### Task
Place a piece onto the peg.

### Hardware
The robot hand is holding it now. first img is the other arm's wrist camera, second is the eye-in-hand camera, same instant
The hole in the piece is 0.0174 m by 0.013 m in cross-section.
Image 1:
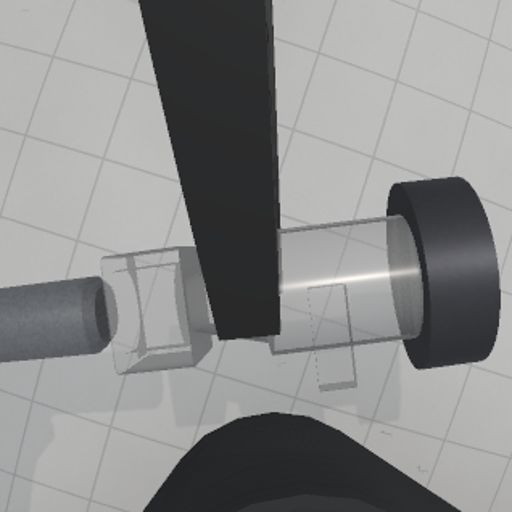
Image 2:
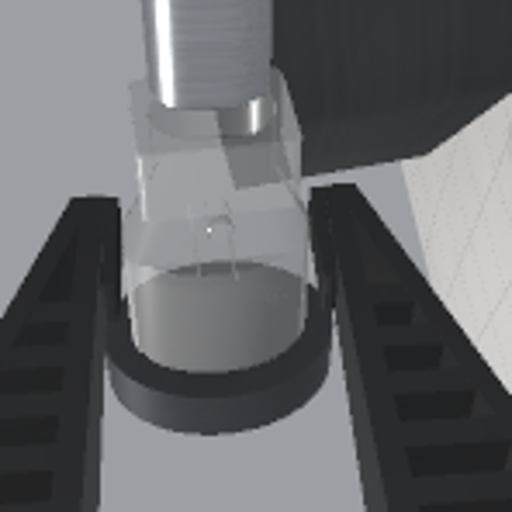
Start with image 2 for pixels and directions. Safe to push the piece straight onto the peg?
Not yet. Turn the piece 5 deg counterclockwise, as seen from its tail end. Then guide it straight on.
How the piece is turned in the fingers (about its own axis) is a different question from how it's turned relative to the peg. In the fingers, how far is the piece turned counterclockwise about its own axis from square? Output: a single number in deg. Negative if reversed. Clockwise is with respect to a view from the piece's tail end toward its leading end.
-5
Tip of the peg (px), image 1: (107, 312)
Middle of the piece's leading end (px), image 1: (125, 310)
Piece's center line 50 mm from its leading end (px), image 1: (441, 271)
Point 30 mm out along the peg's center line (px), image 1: (295, 292)
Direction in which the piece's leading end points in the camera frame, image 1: [-0.99, 0.12, 0.06]
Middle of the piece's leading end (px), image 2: (212, 108)
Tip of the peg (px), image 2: (209, 90)
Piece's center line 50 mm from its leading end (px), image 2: (220, 348)
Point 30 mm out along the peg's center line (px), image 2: (215, 248)
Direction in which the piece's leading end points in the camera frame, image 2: [0.01, -0.76, -0.65]
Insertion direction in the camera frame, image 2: [0.00, -0.76, -0.66]
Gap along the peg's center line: 3.0 mm
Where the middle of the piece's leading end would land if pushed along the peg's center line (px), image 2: (211, 90)
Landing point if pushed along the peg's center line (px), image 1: (107, 312)
